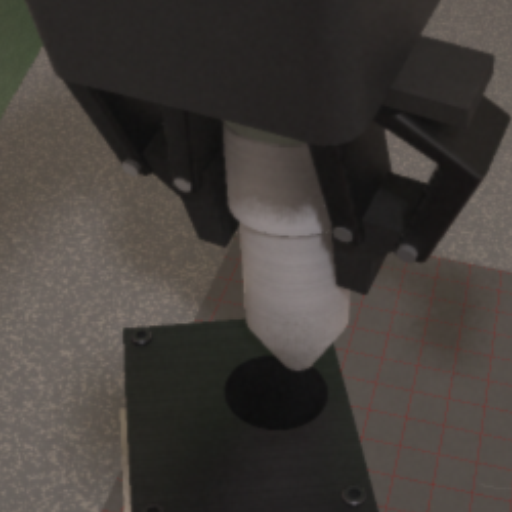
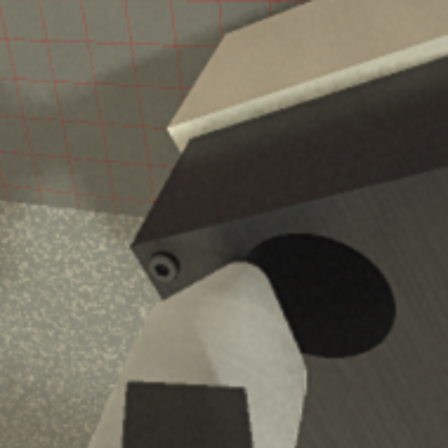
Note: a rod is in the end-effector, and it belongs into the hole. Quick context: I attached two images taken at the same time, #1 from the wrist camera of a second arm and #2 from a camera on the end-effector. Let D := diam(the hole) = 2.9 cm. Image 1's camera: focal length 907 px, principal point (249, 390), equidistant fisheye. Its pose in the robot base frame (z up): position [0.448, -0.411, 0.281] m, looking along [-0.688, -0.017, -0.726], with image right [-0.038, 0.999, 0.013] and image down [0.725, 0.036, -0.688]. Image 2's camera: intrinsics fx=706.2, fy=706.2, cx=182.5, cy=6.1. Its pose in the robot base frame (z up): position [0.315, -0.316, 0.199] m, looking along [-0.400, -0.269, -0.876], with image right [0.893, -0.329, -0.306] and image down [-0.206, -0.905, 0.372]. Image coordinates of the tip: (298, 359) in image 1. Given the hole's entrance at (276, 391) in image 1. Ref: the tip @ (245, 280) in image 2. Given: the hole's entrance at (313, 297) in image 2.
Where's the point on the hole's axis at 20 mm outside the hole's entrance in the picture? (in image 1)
(278, 338)

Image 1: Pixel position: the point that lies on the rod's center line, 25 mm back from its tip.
(297, 291)

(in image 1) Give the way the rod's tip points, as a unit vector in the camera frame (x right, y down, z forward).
[0.05, 0.71, 0.70]

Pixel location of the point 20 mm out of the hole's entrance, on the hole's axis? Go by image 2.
(295, 389)

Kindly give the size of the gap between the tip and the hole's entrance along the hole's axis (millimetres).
2

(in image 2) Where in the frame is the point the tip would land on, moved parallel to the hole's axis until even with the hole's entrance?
(247, 274)

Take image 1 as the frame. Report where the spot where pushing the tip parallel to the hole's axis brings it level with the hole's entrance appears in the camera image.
(298, 363)

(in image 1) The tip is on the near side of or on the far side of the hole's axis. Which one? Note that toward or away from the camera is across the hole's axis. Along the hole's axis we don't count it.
Far side

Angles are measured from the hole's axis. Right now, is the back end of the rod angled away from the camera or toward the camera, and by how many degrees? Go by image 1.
Away from the camera, 2 degrees

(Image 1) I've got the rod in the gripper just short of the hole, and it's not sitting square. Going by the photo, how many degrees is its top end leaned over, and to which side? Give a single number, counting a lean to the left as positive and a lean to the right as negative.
4°

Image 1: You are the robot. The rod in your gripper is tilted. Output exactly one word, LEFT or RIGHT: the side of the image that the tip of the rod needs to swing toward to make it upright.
LEFT

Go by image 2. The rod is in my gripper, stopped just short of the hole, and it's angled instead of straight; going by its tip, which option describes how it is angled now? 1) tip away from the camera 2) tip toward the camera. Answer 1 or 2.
2

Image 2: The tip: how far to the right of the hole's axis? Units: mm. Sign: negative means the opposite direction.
-13

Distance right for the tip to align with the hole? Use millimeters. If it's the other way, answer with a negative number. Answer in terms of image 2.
+13
